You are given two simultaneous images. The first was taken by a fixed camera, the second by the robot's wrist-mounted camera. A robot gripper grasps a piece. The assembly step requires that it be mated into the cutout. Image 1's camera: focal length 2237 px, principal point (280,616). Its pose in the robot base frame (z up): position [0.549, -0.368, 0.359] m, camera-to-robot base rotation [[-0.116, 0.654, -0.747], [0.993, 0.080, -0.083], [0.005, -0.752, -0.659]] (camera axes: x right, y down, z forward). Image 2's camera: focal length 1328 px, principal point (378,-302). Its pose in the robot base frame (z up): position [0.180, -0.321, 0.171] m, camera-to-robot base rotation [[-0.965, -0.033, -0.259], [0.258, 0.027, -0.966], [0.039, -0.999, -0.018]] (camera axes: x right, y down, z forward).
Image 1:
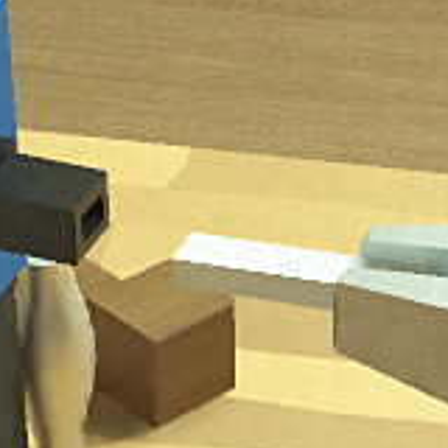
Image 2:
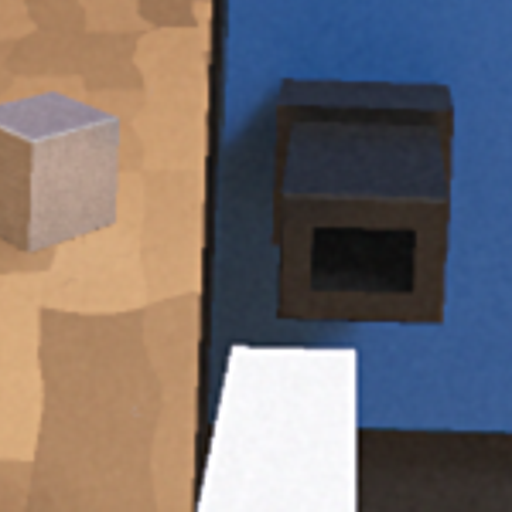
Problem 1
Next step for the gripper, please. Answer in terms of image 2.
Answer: Swing the piece's back end 4° farther from the camera, pivoting on its tip. Move the piece 6.1 mm right and 1.0 mm closer to the camera. Then slide it straight in.
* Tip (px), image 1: (183,259)
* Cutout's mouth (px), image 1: (92,218)
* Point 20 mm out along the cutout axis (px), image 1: (179,237)
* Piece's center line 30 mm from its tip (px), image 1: (319,279)
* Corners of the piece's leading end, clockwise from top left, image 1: (192,232), (194,259), (175,285), (172,258)
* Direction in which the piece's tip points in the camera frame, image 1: [-0.93, -0.19, 0.30]
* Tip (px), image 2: (292,388)
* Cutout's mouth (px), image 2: (362,260)
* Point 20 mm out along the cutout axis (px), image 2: (362,358)
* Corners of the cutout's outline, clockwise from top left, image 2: (312,226), (416,229), (413,294), (309,290)
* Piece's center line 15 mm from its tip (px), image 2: (283,482)
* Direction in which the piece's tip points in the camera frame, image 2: [-0.02, 0.04, 1.00]
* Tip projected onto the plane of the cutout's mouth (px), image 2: (304,267)
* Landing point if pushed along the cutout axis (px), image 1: (80,237)
